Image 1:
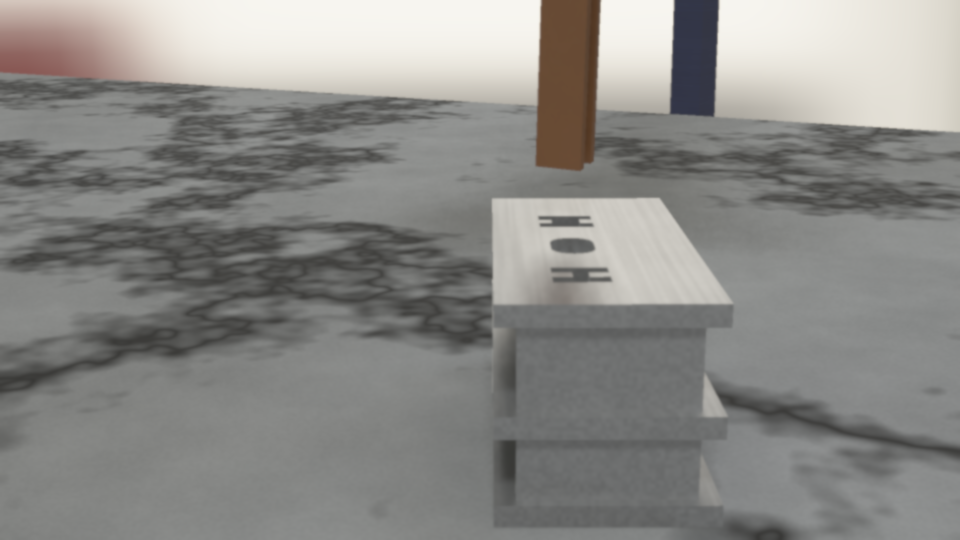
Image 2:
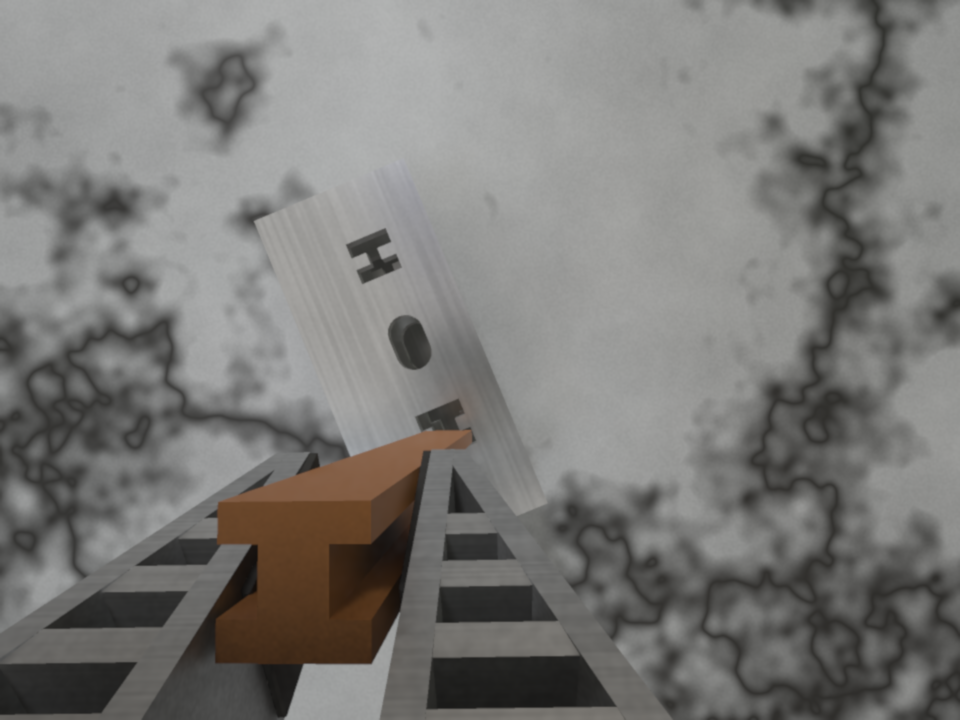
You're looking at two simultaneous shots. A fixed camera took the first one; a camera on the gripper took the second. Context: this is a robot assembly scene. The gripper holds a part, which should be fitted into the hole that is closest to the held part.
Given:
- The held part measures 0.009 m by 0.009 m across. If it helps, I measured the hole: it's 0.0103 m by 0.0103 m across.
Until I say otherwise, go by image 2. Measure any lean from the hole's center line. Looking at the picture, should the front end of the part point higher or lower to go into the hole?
higher
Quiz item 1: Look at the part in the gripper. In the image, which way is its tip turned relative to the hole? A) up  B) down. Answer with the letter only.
B
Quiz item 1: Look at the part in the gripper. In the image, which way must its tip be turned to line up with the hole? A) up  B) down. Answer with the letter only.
A
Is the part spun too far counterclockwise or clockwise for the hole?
Clockwise
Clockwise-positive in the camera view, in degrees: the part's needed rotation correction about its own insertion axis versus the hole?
-21°
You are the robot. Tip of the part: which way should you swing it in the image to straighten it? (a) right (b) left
b
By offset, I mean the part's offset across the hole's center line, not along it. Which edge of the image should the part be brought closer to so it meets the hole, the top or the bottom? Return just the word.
top
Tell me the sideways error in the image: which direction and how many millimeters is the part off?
Right, 1 mm
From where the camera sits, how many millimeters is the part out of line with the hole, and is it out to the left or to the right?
1 mm, to the right
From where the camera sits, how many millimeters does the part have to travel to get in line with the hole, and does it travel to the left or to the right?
1 mm, to the left
